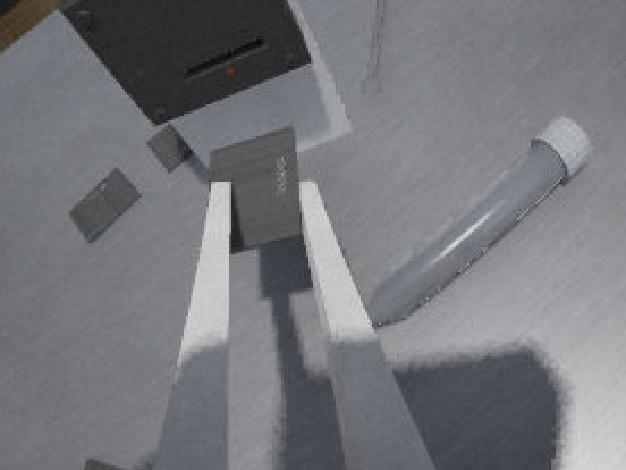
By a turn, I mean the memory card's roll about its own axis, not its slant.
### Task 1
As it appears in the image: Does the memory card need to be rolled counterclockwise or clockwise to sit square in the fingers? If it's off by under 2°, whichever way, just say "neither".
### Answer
Clockwise
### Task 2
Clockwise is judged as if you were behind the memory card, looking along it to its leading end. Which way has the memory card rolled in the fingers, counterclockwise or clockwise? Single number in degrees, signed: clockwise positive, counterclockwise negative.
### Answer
-27
